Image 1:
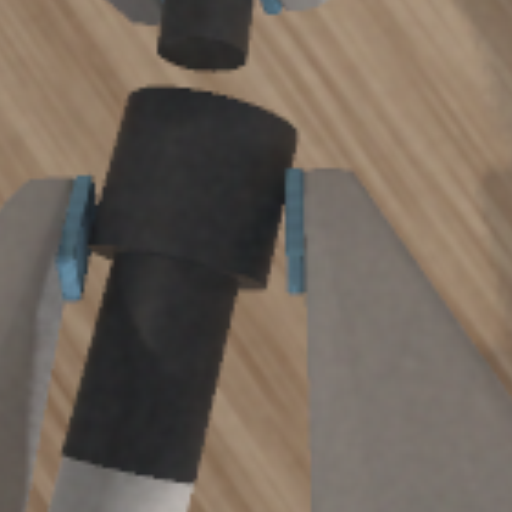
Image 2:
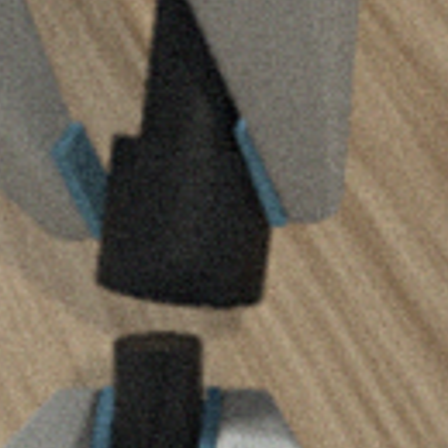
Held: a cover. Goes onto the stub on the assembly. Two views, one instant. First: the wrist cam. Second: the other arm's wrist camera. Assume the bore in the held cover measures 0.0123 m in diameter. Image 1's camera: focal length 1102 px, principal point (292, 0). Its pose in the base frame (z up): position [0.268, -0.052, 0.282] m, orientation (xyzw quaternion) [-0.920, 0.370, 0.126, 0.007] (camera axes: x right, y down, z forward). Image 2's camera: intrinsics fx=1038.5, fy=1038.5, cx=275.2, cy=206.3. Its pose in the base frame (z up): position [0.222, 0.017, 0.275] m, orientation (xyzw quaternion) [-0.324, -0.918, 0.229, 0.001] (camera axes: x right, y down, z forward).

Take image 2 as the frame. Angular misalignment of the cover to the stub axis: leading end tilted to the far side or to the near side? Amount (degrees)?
near side, 0.1°
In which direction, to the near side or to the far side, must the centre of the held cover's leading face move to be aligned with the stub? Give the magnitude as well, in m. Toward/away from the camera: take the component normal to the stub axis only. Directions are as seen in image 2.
near side, 0.0083 m
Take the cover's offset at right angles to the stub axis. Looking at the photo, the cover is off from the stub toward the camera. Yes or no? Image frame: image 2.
No
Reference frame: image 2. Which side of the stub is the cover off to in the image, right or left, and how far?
Right, 2.9 mm
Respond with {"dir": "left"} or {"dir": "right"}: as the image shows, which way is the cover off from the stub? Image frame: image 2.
{"dir": "right"}
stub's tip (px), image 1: (202, 54)
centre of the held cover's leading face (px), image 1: (213, 116)
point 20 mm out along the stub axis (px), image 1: (181, 213)
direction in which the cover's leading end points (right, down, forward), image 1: [0.20, -0.91, 0.36]
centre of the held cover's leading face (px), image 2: (179, 290)
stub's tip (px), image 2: (157, 341)
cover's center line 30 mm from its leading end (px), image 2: (208, 67)
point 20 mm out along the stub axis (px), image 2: (155, 183)
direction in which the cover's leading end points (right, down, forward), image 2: [-0.14, 0.99, 0.08]
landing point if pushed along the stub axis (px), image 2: (179, 326)
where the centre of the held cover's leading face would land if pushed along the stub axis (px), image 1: (217, 81)
